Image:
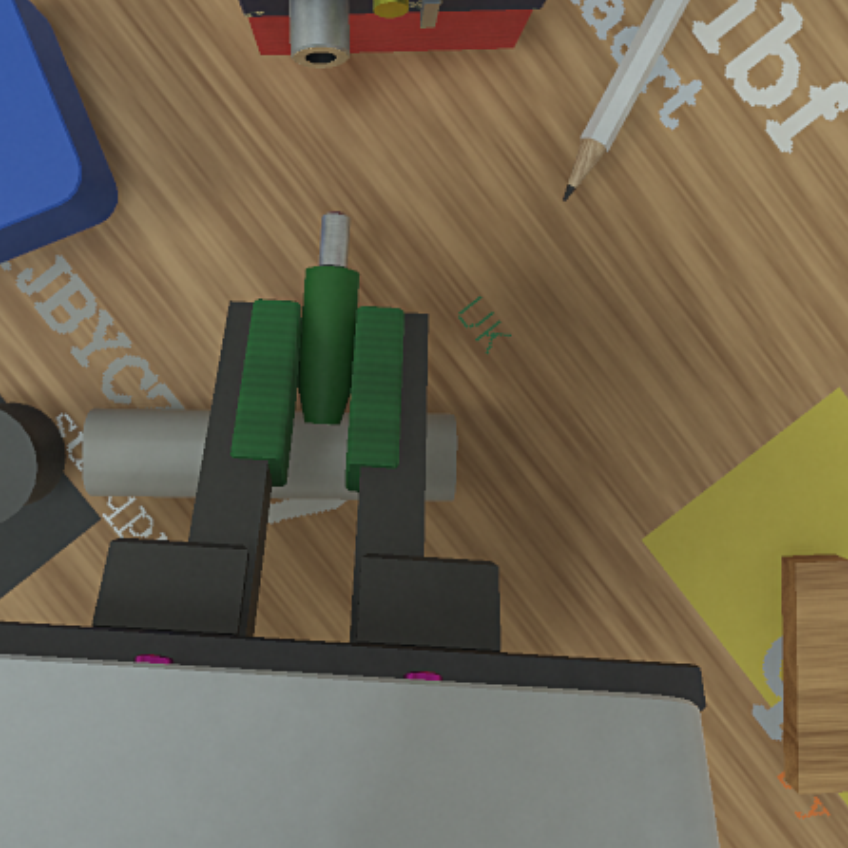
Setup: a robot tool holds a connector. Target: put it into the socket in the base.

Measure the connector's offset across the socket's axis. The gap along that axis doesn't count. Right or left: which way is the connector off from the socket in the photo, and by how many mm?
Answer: Right, 2.0 mm
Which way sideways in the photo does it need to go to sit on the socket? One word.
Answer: left
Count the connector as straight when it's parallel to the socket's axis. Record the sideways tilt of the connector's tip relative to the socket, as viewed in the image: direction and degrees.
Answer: Right, 6°
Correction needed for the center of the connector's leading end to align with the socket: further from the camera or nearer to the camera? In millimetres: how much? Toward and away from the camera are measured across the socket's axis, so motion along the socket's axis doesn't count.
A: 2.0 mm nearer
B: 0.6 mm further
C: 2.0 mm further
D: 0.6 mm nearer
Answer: A
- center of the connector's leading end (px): [336, 213]
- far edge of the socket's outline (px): [321, 63]
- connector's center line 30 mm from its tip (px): [325, 373]
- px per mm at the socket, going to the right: 5.5
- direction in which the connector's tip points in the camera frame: [0.06, -1.00, 0.05]
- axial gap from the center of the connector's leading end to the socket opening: 27.8 mm
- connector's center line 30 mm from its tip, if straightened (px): [341, 374]
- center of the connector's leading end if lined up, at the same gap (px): [325, 212]
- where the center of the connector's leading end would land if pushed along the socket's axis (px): [331, 61]
